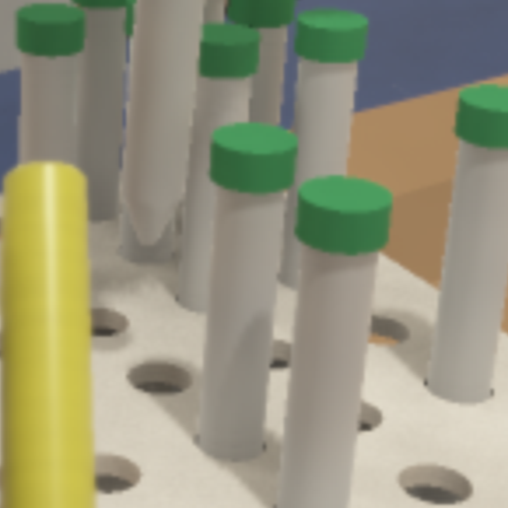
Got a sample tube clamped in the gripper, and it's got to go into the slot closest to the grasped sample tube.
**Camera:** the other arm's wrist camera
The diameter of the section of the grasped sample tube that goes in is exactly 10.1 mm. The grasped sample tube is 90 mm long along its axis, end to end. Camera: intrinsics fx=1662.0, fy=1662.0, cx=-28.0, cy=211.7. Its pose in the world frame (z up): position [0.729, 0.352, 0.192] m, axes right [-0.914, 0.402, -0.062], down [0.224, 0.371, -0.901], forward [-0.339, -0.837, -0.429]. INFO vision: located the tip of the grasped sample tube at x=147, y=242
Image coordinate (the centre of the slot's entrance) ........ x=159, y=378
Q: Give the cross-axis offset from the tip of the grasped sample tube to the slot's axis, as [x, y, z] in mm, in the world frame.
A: [-2.9, 1.3, -0.2]
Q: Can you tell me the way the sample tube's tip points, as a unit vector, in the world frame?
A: [0.10, -0.03, -0.99]
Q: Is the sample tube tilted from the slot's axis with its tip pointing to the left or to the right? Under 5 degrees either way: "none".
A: none
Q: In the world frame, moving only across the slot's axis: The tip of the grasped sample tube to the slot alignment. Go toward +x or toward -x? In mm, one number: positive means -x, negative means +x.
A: +2.9
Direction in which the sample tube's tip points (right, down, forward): [-0.04, 0.91, 0.42]
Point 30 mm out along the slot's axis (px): x=169, y=210
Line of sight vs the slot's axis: 60.8 degrees
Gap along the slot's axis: 24.5 mm
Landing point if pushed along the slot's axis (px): x=140, y=378
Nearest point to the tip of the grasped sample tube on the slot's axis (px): x=167, y=242
